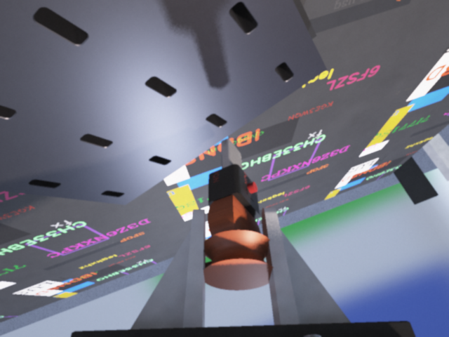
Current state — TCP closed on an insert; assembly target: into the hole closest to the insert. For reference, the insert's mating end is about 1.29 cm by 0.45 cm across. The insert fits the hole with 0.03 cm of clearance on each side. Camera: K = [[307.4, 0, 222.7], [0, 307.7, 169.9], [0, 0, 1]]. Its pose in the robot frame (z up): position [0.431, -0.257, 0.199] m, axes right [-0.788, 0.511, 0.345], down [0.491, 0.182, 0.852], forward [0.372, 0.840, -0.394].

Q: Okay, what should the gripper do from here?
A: Tilt the insert's back end 13.8° to the right and 20.9° away from the viewer, pivoting on its tip. Roll it 6.6° anticlockwise, as seen from its back end. Shift the insert 1 mm to the left and 1 mm away from the viewer. Then guide it straight in.

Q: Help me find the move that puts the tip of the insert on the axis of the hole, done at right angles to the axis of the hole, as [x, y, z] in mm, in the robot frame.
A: [1.5, 0.7, 0.0]

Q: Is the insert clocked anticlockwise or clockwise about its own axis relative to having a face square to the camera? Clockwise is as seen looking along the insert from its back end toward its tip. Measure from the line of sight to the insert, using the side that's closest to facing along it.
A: Anticlockwise

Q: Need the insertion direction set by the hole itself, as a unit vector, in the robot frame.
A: [0.00, 0.00, -1.00]

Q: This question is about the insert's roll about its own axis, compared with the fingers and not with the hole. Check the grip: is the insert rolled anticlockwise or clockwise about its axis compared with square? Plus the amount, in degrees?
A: Anticlockwise, 29.0°

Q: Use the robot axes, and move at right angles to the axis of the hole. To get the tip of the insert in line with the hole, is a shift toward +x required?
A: Yes

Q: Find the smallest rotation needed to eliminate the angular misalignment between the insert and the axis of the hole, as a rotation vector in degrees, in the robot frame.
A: [-24, -6, 0]
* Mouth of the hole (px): (216, 120)
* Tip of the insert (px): (231, 148)
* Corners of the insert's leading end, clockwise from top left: (220, 141), (228, 137), (241, 154), (233, 157)
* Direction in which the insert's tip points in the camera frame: [-0.03, -0.75, 0.66]
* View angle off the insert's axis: 44.3°
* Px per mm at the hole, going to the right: 2.1
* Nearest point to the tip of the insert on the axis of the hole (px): (229, 150)
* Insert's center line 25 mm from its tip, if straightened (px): (252, 196)
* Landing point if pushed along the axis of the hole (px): (218, 118)
